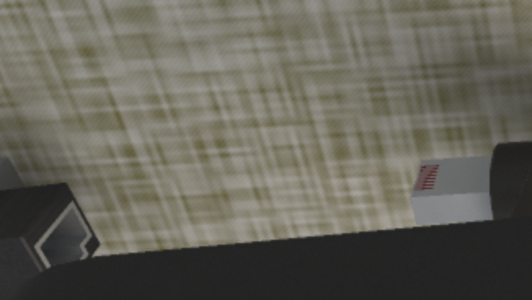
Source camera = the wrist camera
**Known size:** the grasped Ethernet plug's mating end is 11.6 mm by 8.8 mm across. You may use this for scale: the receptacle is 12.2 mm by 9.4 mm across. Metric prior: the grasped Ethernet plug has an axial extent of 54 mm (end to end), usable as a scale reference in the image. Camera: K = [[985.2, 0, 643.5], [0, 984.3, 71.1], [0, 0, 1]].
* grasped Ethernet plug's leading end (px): (418, 192)
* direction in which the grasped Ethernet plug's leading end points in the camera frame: [-1.00, 0.07, 0.01]
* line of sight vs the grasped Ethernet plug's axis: 76°
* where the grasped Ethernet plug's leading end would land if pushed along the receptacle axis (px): (57, 233)

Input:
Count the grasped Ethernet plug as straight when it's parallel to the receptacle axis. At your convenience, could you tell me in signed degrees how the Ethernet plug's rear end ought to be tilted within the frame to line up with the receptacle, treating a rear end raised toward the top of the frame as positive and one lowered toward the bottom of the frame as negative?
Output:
+3°

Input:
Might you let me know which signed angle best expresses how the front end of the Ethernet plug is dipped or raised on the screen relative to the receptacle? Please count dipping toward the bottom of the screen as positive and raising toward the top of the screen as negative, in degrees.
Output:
-3°

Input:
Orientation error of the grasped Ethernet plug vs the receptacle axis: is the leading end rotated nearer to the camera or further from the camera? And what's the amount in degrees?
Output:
5° nearer

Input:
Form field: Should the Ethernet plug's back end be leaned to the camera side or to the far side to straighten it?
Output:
The back end should be leaned 5° to the camera side.

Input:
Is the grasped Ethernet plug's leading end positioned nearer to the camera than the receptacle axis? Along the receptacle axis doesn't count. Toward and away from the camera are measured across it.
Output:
yes
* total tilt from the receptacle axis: 5°
